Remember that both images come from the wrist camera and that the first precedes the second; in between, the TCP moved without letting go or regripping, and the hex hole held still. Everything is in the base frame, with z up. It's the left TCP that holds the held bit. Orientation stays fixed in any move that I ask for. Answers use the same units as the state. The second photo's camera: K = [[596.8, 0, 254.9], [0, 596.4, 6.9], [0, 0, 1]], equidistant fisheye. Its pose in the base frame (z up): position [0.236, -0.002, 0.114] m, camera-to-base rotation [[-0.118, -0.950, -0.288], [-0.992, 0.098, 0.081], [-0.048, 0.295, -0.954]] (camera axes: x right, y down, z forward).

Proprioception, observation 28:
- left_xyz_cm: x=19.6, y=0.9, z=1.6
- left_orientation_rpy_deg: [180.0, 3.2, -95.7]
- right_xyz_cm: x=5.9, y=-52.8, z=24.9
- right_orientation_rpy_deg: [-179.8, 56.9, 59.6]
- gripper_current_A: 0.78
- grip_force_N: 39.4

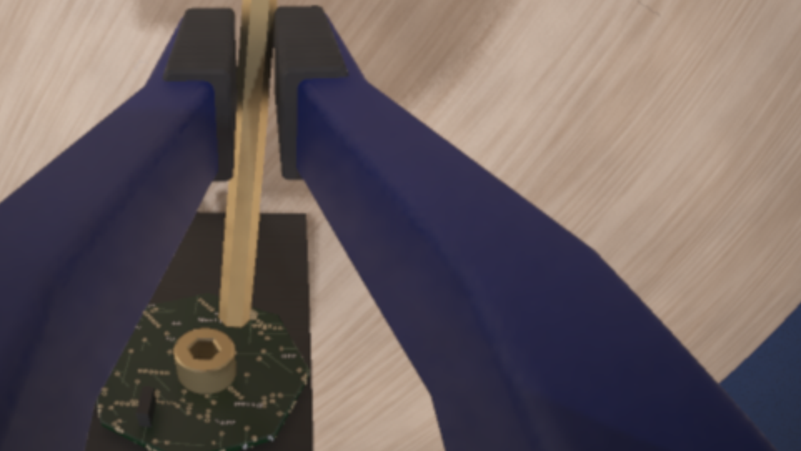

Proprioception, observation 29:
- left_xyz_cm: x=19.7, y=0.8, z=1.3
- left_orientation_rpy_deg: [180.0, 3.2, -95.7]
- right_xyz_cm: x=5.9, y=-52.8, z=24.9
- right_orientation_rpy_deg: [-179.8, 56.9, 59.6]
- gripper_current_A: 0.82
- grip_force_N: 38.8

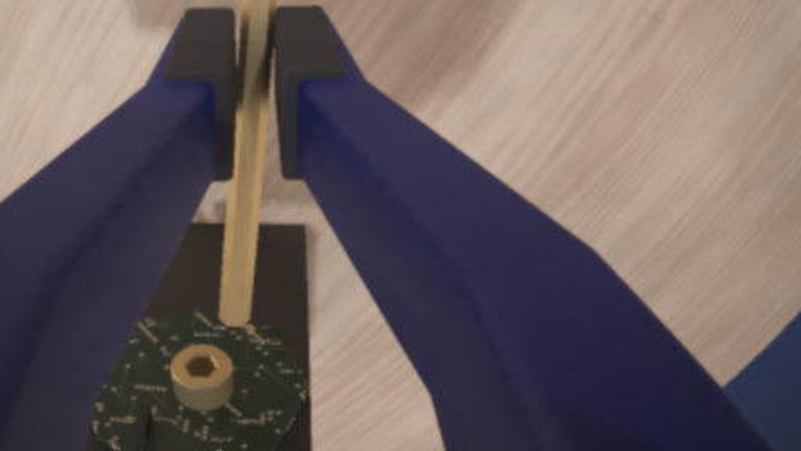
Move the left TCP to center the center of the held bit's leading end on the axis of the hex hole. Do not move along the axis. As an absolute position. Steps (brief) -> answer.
Now at x=19.7, y=0.8, z=1.3
Move by x=0.1, y=0.7, z=0.3
x: 19.7 + 0.1 = 19.8
y: 0.8 + 0.7 = 1.5
z: 1.3 + 0.3 = 1.6
So: x=19.8, y=1.5, z=1.6

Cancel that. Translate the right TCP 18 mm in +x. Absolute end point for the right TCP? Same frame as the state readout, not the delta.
x=7.7, y=-52.8, z=24.9
